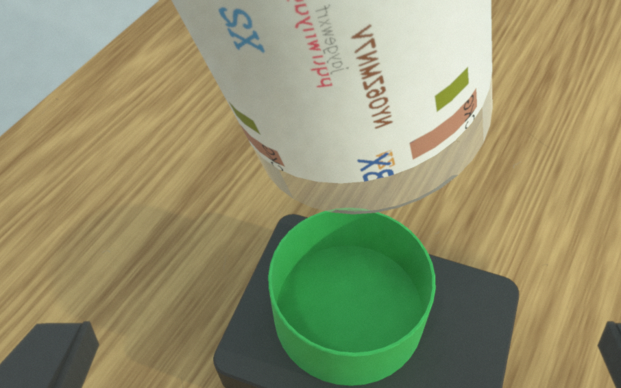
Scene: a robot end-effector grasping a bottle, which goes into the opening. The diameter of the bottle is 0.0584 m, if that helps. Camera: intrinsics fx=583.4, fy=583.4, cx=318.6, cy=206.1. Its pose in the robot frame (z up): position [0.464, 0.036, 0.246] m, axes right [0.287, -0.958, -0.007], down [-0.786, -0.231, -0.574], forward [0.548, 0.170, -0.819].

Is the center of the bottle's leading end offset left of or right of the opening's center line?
right

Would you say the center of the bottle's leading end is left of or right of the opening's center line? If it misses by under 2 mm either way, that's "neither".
neither

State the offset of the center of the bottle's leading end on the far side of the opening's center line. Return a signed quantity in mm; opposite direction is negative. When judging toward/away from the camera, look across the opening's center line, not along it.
-1.7

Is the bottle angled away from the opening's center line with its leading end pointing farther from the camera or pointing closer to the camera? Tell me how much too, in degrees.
3° farther

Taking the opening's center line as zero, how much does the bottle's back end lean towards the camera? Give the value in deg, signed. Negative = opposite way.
3

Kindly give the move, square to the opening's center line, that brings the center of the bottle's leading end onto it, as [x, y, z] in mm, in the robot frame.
[1.4, 1.8, 0.0]

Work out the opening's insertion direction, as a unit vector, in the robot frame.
[0.00, 0.00, -1.00]

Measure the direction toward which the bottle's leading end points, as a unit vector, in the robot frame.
[0.09, -0.23, -0.97]

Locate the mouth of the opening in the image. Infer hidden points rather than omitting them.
(351, 275)

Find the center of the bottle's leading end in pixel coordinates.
(370, 119)

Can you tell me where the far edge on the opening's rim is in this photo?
(357, 209)

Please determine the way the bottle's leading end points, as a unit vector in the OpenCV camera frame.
[0.25, 0.54, 0.80]

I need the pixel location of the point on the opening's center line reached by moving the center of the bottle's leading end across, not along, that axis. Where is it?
(364, 113)

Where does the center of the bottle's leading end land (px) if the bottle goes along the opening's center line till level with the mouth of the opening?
(355, 279)

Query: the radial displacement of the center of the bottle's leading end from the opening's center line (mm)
2.3
